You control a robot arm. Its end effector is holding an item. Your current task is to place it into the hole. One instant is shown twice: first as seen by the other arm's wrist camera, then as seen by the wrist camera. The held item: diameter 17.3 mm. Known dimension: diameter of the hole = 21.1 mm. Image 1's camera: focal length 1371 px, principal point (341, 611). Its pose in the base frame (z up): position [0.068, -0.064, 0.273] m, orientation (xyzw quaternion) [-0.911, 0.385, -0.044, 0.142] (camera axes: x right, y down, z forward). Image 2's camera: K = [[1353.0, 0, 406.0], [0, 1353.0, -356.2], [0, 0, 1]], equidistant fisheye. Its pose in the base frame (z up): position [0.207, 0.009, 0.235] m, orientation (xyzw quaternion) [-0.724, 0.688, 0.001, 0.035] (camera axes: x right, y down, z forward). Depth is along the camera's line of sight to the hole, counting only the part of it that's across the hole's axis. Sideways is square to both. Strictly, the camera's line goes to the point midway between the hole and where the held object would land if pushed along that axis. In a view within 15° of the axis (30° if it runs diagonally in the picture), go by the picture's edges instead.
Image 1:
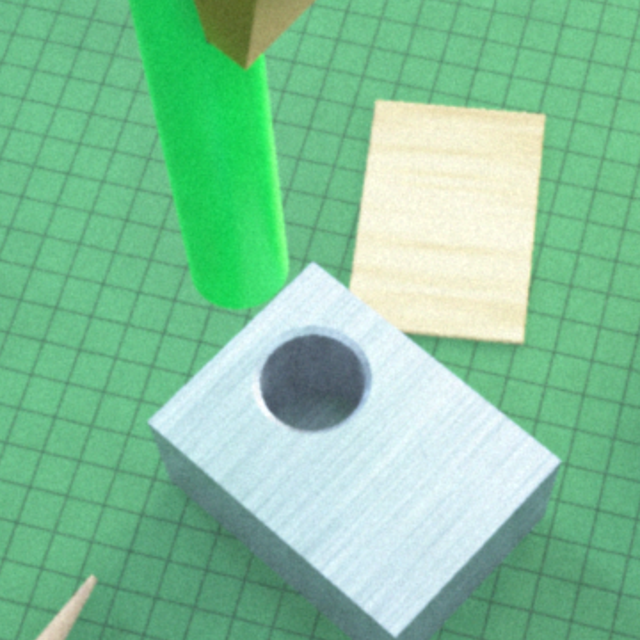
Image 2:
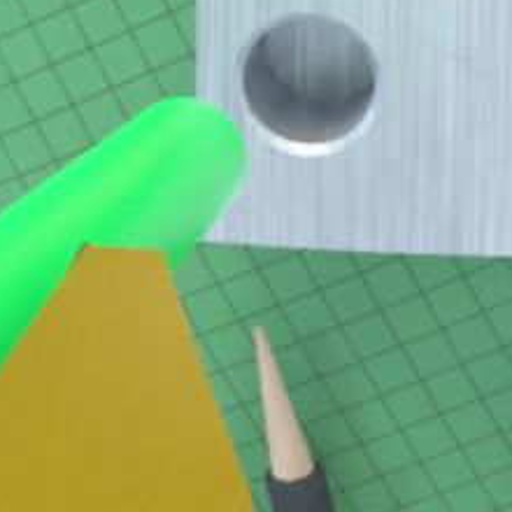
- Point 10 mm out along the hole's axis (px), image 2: (299, 102)
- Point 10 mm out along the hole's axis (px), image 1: (309, 355)
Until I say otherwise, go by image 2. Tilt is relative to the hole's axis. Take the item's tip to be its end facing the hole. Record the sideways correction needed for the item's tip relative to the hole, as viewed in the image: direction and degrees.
Left, 5°
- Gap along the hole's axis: 28 mm
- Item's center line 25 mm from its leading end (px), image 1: (224, 180)
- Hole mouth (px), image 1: (312, 379)
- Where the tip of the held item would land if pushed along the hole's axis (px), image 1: (254, 350)
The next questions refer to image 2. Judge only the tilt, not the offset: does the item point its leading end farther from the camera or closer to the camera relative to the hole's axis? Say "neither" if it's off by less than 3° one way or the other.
neither
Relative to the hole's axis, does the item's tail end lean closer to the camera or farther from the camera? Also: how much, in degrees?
1° closer
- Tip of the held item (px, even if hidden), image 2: (190, 154)
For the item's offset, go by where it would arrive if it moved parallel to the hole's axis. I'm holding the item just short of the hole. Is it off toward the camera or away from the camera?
It's off away from the camera.
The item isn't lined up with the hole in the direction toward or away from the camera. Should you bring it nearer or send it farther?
Nearer
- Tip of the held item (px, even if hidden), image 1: (240, 274)
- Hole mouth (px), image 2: (307, 84)
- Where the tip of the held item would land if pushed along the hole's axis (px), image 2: (227, 98)
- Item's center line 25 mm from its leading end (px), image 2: (135, 204)
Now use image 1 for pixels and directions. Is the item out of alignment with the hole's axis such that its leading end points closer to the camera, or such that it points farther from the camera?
Closer
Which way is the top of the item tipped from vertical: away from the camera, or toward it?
away
